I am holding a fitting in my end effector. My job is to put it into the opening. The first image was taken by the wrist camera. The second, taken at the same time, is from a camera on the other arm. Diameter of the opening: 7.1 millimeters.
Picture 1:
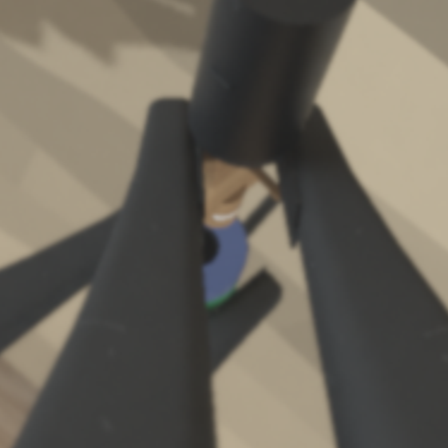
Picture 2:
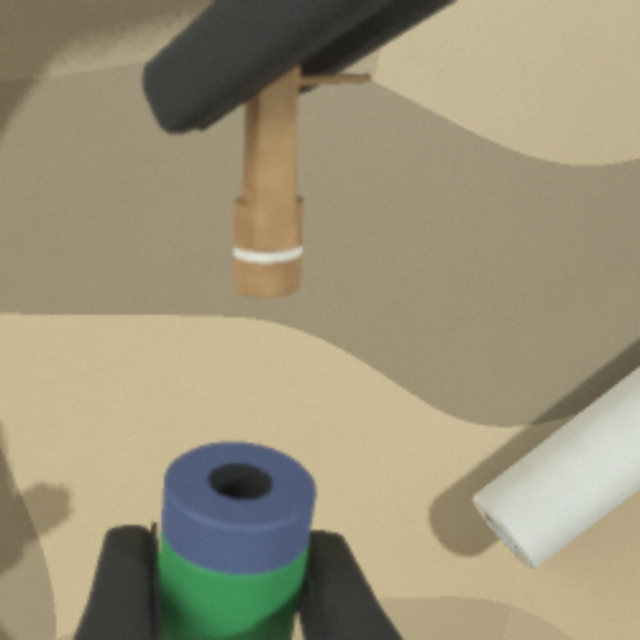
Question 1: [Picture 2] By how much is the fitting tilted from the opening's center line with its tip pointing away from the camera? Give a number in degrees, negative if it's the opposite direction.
-9
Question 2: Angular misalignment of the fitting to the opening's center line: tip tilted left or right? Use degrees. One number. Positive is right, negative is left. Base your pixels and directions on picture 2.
6
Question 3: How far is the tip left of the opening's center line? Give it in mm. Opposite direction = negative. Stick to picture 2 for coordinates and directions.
-0.4
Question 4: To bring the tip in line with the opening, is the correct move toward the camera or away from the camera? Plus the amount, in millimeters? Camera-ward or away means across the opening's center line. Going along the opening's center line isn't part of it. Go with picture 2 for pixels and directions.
Toward, 1.6 mm
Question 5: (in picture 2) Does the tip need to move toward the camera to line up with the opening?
Yes
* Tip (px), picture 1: (216, 208)
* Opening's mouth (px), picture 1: (198, 245)
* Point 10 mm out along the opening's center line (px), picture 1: (201, 230)
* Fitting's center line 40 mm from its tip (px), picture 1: (264, 55)
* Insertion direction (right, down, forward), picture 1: [-0.01, 0.30, 0.95]
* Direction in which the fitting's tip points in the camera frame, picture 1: [-0.09, 0.45, 0.89]
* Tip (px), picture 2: (267, 288)
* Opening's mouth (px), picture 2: (240, 481)
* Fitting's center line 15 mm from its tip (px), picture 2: (269, 120)
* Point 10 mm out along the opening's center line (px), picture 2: (249, 400)
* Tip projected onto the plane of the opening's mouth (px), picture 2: (245, 473)
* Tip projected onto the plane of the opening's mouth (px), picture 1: (207, 243)
